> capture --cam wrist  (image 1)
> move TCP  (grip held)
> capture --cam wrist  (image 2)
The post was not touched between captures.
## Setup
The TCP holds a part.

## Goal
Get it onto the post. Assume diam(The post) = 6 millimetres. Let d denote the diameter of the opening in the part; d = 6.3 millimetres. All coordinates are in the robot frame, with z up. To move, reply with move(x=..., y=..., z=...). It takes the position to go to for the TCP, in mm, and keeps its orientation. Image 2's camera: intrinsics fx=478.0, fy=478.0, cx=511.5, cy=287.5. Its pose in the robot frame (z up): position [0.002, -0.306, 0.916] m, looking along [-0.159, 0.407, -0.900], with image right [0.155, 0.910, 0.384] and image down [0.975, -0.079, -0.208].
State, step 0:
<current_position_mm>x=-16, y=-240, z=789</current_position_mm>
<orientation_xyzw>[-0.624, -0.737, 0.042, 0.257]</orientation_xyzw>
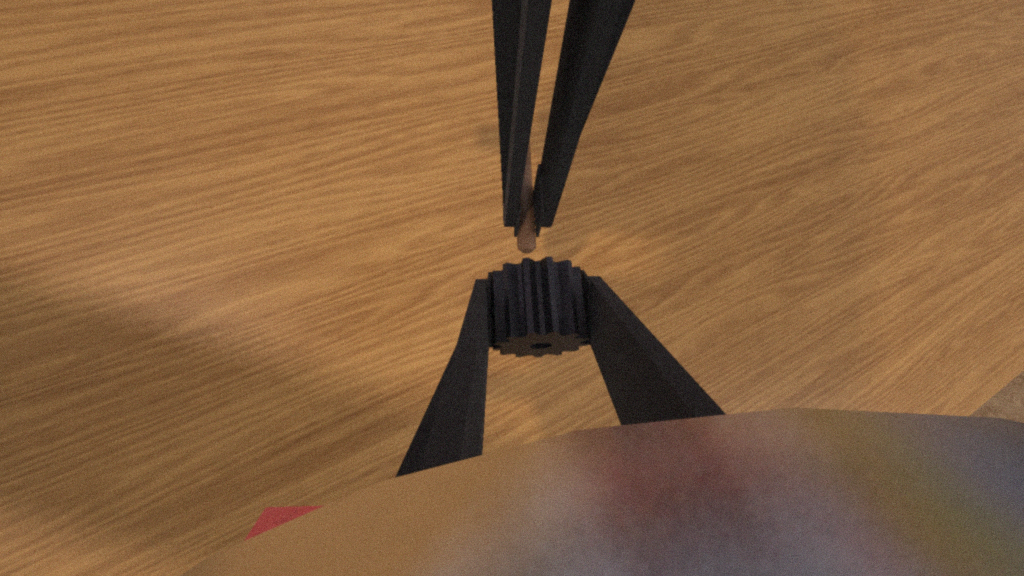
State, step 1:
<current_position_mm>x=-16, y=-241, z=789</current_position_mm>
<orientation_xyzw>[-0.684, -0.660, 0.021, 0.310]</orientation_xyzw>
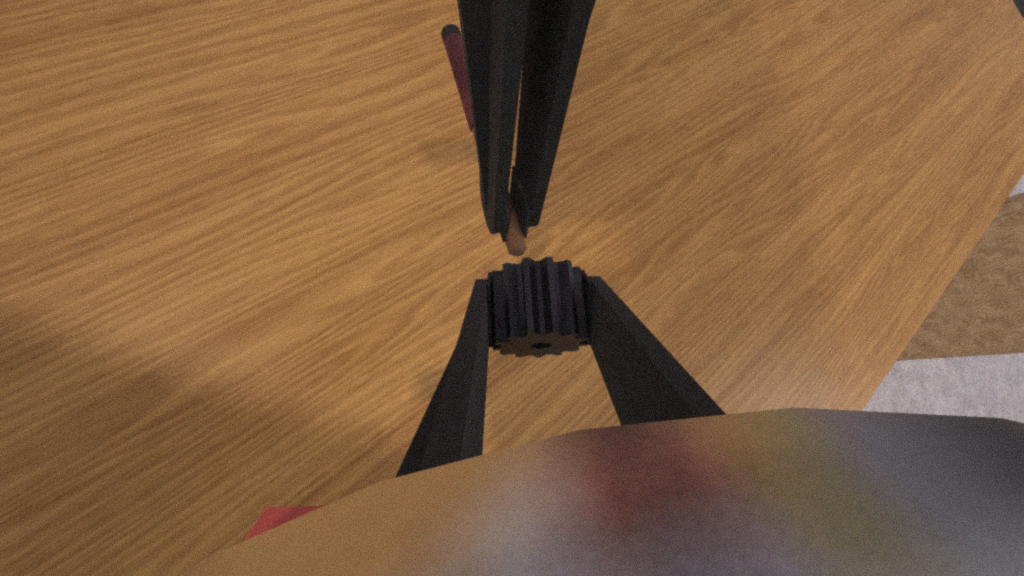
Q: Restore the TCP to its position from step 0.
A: move(x=-16, y=-240, z=789)
